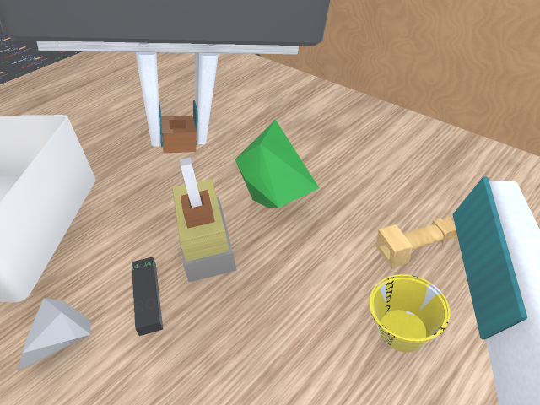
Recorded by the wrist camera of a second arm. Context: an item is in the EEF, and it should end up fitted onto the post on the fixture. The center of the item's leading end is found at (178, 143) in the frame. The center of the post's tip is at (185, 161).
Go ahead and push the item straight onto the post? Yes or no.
No. Swing the item's rear end 11° to the left, pivoting on its bottom. Move the item 1.5 mm to the right and 3.0 mm nearer to the camera. Then guide it straight on.

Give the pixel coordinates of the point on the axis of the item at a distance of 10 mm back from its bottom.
(178, 130)

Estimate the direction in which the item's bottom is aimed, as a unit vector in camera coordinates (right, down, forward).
[-0.12, 0.76, 0.64]

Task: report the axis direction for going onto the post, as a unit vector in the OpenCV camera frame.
[0.07, 0.73, 0.68]

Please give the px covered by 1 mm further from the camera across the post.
0.9

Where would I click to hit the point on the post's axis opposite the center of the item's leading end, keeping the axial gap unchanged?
(181, 145)

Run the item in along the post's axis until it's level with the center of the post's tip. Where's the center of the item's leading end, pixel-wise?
(182, 159)
